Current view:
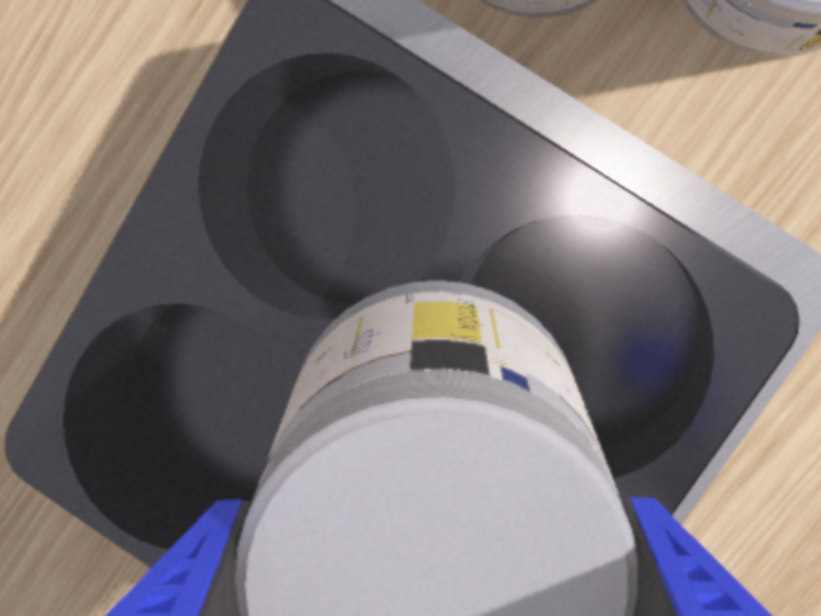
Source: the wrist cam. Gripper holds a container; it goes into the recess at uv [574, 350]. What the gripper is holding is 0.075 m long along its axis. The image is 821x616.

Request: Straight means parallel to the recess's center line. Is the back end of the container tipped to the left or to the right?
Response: right

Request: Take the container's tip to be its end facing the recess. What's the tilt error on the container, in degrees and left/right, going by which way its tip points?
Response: 9° left

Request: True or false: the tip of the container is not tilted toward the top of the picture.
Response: False

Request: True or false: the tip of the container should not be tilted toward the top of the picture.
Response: True

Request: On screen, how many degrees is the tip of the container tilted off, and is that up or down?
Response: 10°, up

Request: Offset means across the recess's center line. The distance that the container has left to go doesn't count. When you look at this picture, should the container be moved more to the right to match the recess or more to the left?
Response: right

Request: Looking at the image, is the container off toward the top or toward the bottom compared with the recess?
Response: It's off toward the bottom of the image.
